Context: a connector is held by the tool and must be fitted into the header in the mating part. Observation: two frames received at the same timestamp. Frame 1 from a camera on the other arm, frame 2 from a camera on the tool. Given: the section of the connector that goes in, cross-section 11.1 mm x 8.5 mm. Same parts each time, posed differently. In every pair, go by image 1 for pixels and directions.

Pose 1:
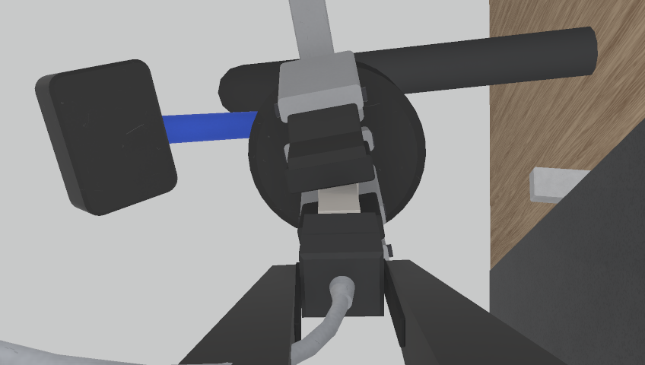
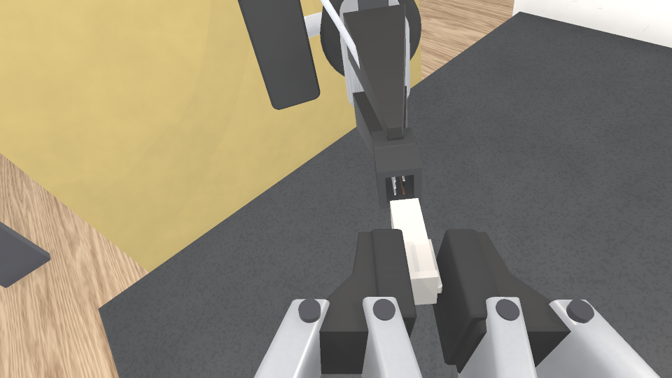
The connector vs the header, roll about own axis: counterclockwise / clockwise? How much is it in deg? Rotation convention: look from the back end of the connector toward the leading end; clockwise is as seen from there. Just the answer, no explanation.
0°

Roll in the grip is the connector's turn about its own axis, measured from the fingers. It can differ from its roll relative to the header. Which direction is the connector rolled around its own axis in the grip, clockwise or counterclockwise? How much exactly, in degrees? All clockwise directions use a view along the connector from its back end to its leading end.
9° counterclockwise

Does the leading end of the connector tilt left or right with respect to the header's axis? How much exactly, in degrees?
0°

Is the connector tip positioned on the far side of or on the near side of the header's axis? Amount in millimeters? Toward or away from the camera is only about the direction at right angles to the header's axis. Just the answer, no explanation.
0.0 mm
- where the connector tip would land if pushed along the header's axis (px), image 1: (339, 241)

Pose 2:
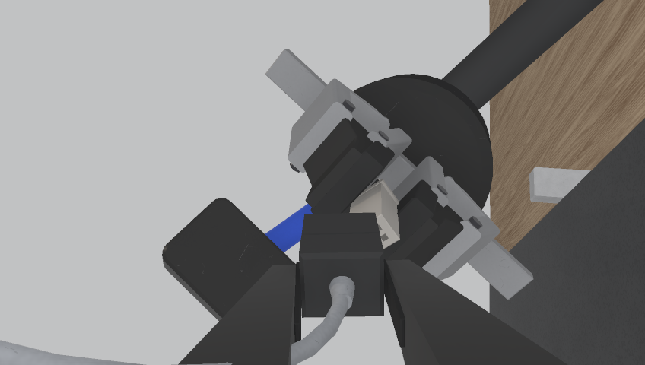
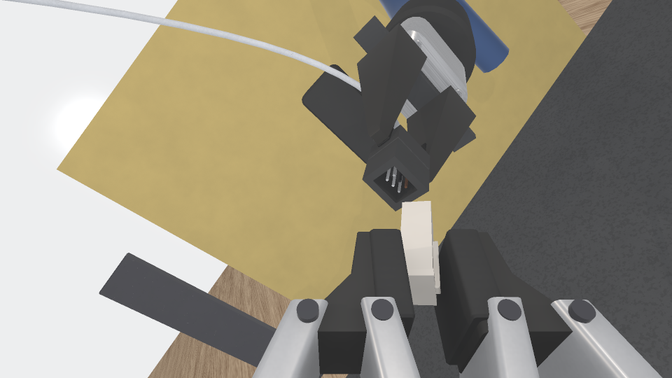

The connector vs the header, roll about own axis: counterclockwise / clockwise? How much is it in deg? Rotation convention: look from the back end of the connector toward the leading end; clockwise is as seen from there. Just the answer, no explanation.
34° clockwise

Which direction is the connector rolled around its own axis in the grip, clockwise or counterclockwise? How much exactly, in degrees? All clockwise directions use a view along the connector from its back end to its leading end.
14° counterclockwise

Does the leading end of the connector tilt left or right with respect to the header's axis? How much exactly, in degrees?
5° left

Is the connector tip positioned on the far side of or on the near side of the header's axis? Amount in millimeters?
3.8 mm to the far side
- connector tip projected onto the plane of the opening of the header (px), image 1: (375, 251)
